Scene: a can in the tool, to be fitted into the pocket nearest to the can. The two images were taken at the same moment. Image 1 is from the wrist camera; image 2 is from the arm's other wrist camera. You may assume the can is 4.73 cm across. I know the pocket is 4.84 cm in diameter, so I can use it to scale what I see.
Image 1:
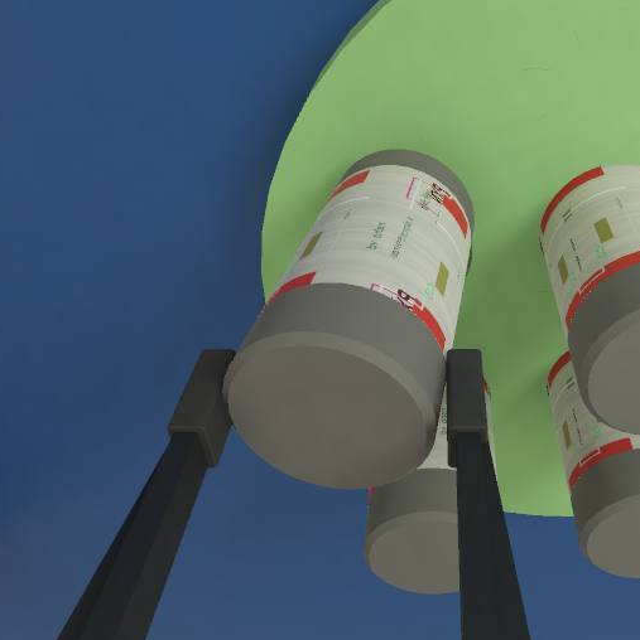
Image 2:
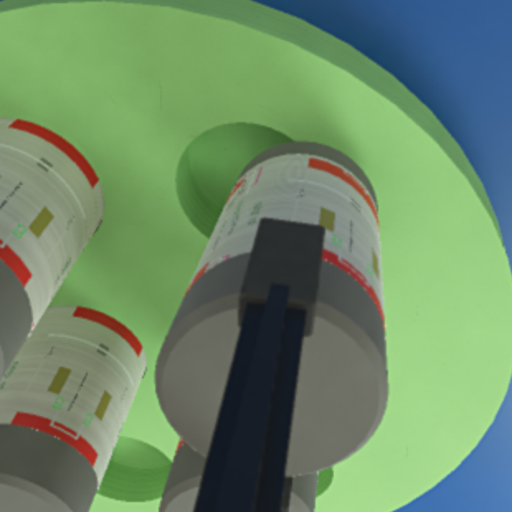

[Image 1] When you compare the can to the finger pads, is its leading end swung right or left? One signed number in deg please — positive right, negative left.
8
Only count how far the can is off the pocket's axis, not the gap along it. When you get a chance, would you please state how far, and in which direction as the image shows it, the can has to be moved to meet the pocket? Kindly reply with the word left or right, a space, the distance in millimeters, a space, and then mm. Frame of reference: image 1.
right 1 mm
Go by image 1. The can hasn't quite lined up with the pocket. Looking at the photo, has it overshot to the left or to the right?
It has overshot to the left.
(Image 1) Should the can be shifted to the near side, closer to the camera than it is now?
No
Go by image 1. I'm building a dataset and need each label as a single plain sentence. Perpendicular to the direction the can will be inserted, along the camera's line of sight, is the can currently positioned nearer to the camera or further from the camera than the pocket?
It is positioned nearer to the camera.
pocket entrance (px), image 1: [405, 254]
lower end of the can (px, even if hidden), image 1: [404, 215]
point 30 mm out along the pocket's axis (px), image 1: [401, 302]
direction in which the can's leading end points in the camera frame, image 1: [0.13, -0.62, 0.78]
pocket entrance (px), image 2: [250, 192]
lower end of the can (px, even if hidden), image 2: [305, 211]
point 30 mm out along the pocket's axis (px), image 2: [235, 242]
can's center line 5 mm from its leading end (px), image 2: [304, 217]
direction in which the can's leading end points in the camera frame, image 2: [-0.02, -0.52, 0.86]
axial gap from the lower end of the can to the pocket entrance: 6 mm
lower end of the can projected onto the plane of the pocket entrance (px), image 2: [307, 202]
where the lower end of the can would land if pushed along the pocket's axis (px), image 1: [405, 207]
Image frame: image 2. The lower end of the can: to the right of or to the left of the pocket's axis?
right
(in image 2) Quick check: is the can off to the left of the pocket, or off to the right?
It's off to the right.
